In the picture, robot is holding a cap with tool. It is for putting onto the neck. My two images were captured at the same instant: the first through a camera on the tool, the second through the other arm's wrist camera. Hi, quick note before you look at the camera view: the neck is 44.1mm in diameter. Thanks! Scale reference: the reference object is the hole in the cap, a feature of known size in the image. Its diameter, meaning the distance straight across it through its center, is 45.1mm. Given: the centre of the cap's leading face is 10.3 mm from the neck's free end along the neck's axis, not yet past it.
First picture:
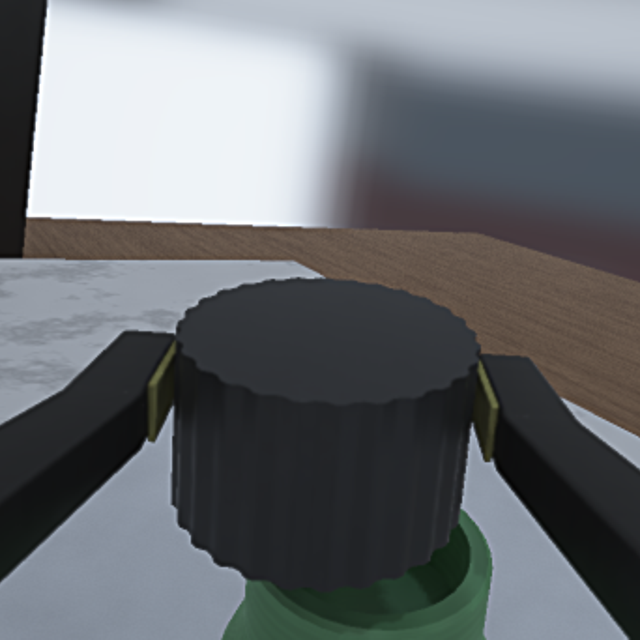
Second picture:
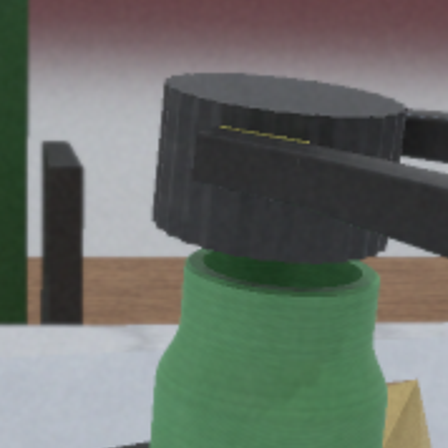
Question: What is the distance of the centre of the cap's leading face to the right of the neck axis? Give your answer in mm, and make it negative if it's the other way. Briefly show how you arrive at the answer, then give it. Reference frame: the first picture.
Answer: Leading end at [318, 481], neck at [371, 537]
Gap along the axis ≈ 10.3 mm
Pushed straight on, it lands at [313, 533]
Its miss has a component of 57.8 px left
Scale that way ≈ 5.5 px/mm
Offset = 57.8 / 5.5 = 10.5 mm
Answer: -10.5
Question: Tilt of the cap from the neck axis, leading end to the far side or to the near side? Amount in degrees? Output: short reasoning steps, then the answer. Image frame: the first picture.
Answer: If it were straight, the cap would be seen about 57° from end-on
It's seen about 55° from end-on
Its back end leans 57 - 55 = 2° to the near side, so its leading end points to the far side
Answer: Far side, 2°
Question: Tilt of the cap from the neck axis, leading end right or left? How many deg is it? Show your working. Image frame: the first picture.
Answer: Leading end at [318, 481]
20 mm back along its center line: [326, 379]
If it were straight, that would be at [328, 377]
The difference has a component of 1.9 px left
At about 5.76 px/mm, that's 1.9 / 5.76 = 0.3 mm
Its back end leans asin(0.3 / 20) = 1° that way, so its leading end points right
Answer: Right, 1°
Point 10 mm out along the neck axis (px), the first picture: [377, 487]
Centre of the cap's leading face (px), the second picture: [269, 229]
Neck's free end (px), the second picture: [282, 265]
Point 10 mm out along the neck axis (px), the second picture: [286, 222]
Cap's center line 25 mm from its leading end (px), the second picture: [283, 114]
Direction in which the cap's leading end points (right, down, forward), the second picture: [-0.11, 0.95, 0.28]
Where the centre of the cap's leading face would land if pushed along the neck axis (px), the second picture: [265, 275]
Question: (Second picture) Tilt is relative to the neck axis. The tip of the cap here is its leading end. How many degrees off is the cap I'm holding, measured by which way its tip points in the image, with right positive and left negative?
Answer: -2°
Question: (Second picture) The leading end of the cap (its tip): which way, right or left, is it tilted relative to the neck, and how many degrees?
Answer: Left, 2°
